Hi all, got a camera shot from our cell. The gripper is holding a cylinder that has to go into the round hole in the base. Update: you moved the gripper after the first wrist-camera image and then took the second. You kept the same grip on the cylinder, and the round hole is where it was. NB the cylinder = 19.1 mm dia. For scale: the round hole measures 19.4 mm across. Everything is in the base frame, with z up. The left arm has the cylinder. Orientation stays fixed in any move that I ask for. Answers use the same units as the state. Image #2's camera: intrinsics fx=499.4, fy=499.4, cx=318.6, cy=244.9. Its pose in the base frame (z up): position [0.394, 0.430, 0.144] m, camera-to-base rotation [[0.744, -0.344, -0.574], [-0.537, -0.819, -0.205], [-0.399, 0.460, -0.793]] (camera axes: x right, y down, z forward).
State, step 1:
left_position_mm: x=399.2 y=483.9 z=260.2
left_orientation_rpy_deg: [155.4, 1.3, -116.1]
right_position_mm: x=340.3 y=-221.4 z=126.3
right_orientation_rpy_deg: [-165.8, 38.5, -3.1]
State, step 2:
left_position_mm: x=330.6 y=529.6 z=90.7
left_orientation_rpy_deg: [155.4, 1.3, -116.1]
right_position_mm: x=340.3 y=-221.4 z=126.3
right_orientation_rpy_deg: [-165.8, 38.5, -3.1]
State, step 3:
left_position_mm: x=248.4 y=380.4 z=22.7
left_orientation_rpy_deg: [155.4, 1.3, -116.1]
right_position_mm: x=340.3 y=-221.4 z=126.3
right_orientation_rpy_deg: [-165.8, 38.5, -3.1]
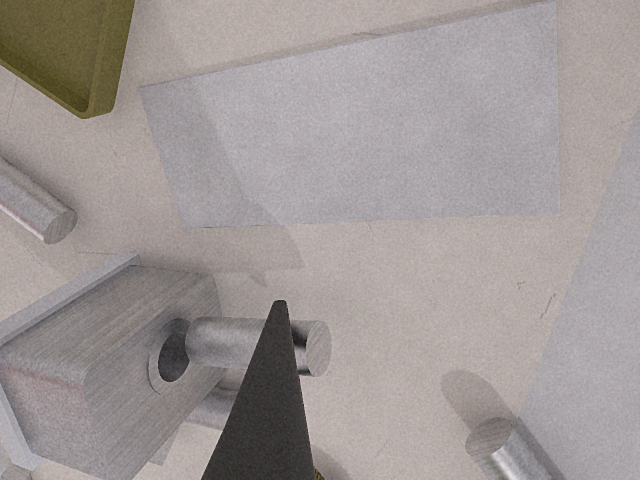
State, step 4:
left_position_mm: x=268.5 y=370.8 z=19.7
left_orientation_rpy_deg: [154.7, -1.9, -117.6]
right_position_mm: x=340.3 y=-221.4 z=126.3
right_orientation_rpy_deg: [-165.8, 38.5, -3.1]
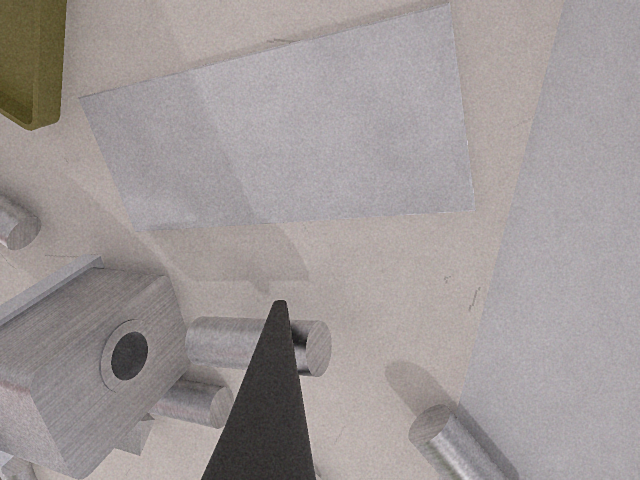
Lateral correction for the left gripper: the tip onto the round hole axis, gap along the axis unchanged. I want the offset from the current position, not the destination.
x=-1.9 y=-3.6 z=11.9
